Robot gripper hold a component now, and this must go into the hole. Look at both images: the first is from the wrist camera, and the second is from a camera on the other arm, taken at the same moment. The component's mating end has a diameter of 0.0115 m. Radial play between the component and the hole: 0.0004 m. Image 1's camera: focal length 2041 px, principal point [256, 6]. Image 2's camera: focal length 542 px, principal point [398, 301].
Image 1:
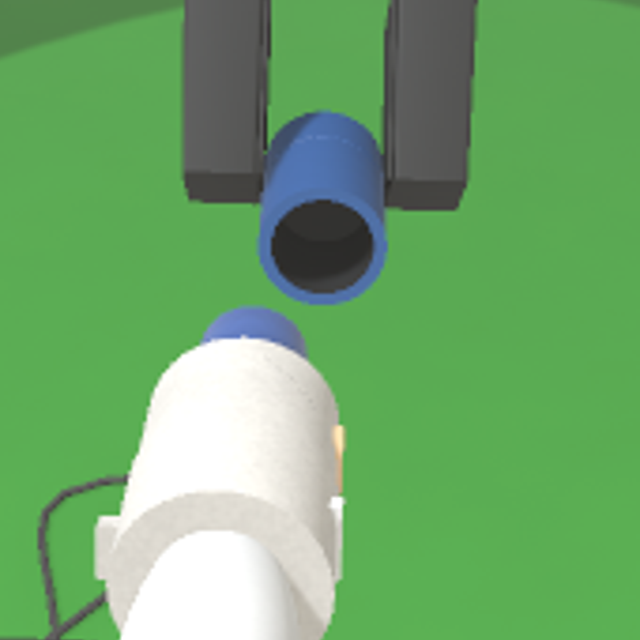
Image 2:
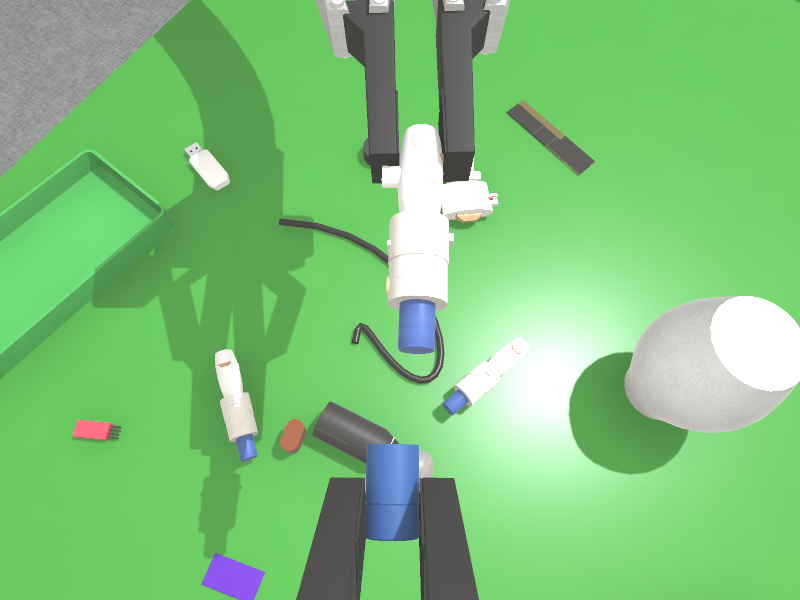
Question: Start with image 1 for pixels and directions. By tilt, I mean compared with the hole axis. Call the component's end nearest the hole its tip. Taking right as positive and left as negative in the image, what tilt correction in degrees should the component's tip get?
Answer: -2°
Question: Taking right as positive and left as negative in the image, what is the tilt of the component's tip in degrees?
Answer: 2°
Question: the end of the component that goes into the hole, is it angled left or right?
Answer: right
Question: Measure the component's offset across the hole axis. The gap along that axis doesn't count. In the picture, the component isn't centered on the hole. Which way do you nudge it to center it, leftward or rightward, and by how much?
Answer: Rightward, 7 mm
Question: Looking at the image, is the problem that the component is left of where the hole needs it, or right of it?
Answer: It's left of it.
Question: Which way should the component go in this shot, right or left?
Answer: It should go right.
